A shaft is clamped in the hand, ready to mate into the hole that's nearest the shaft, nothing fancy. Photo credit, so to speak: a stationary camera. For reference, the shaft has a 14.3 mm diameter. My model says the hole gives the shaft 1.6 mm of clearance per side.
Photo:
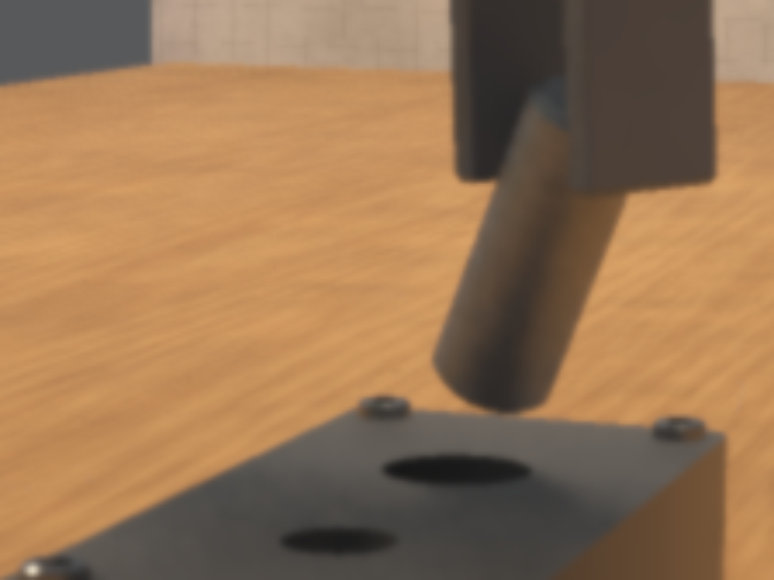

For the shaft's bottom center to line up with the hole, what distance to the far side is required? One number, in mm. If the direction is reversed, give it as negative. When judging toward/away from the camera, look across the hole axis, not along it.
1.0
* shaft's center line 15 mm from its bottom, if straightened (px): [490, 254]
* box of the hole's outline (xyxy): [380, 454, 531, 485]
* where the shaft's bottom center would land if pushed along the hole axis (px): [486, 471]
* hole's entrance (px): [456, 469]
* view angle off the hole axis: 78 degrees
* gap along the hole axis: 10.3 mm
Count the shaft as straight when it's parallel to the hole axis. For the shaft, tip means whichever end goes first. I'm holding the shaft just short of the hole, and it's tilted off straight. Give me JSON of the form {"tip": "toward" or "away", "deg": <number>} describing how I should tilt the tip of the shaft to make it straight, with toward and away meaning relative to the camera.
{"tip": "toward", "deg": 22}
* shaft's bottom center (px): [488, 383]
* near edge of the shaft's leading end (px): [482, 409]
